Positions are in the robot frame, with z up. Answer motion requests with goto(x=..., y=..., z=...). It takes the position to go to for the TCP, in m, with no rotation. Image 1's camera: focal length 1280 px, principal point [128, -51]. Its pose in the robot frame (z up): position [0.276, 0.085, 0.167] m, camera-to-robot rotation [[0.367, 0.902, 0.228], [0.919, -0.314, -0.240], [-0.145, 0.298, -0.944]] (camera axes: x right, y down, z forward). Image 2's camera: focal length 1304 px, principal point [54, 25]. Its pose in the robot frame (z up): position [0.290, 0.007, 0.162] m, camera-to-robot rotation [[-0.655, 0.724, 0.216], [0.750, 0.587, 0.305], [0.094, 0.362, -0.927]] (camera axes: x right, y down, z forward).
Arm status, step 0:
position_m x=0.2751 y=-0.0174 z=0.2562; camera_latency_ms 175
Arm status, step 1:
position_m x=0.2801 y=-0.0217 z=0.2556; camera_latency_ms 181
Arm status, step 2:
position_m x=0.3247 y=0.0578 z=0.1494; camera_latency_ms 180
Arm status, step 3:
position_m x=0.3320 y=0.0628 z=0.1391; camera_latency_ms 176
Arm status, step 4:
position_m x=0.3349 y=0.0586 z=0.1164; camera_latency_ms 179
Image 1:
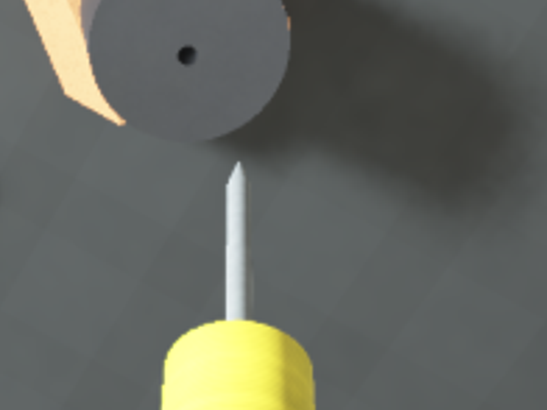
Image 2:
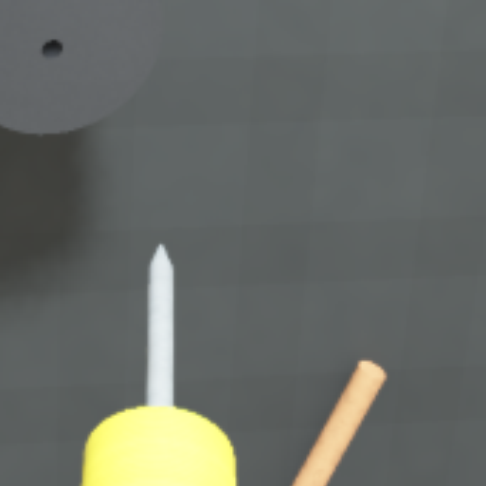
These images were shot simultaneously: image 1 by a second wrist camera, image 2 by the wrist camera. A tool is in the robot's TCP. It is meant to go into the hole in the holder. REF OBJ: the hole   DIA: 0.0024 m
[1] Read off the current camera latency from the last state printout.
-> 179 ms
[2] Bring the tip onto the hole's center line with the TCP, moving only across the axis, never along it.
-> goto(x=0.3350, y=0.0586, z=0.1164)
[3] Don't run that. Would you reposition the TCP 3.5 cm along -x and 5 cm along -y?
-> goto(x=0.2999, y=0.0086, z=0.1164)
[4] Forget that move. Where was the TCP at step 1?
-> x=0.2801 y=-0.0217 z=0.2556
